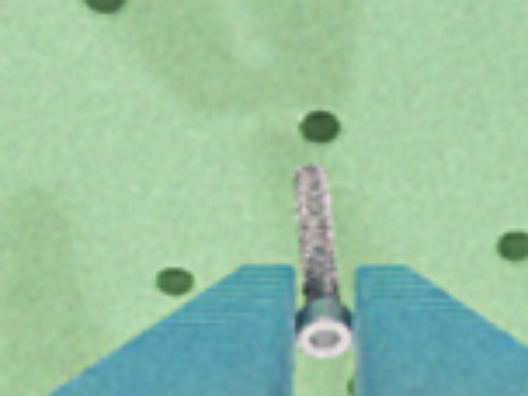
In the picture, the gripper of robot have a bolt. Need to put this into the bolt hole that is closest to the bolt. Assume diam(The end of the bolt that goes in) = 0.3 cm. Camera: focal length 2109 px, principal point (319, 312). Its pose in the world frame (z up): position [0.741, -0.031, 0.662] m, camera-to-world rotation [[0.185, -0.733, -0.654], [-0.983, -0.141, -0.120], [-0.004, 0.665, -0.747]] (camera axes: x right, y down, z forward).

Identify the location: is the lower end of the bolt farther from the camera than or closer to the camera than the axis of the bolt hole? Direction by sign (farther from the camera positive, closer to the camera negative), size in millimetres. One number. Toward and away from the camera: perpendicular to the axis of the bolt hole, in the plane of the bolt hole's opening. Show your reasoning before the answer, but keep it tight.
Tip at (310, 175), bolt hole at (320, 130)
Gap along the axis ≈ 10.3 mm
Pushed straight in, it lands at (310, 103)
Its miss has a component of 26.2 px closer to the camera
Scale that way ≈ 9.06 px/mm
Offset = 26.2 / 9.06 = 2.9 mm
Final answer: -2.9
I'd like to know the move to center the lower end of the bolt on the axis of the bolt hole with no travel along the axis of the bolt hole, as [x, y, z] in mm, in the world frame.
[-2.7, -1.3, 0.0]
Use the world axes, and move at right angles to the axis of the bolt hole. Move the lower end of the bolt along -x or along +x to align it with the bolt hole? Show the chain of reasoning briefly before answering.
Move right ≈ 0.8 mm, along [0.18, -0.98, 0.00]
Move farther from the camera ≈ 2.9 mm, along [-0.98, -0.18, 0.00]
x: 0.8 × 0.18 + 2.9 × -0.98 = -2.7 mm
Final answer: -x
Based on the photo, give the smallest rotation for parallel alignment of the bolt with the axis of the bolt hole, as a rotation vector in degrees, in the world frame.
[-5, 3, 0]
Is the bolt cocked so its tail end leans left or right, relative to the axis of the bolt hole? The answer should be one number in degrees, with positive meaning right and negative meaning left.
4
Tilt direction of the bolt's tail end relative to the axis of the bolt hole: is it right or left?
Right
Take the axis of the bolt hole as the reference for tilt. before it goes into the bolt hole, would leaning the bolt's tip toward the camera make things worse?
yes
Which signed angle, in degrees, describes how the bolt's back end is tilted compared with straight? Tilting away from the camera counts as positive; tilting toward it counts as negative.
+3°
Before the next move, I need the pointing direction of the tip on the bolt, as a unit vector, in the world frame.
[0.05, 0.08, -1.00]
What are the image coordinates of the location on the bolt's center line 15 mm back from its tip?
(321, 299)
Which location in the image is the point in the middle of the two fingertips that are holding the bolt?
(324, 296)
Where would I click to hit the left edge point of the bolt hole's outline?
(299, 129)
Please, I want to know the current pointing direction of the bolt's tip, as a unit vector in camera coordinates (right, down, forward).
[-0.06, -0.71, 0.70]
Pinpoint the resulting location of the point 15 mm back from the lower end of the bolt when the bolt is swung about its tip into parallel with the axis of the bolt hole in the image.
(308, 291)
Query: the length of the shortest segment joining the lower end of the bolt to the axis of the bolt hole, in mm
3.0 mm
